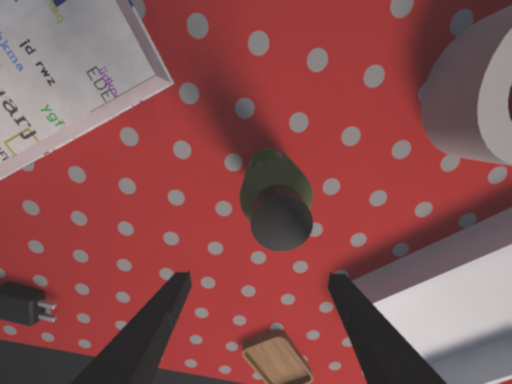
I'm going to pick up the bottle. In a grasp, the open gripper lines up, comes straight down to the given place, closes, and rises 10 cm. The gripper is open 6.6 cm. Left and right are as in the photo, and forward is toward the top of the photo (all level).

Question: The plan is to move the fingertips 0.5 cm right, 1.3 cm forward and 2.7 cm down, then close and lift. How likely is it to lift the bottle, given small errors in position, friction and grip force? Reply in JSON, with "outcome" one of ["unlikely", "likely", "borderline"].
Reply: {"outcome": "unlikely"}

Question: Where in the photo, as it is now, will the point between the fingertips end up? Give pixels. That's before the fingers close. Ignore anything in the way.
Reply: (268, 228)
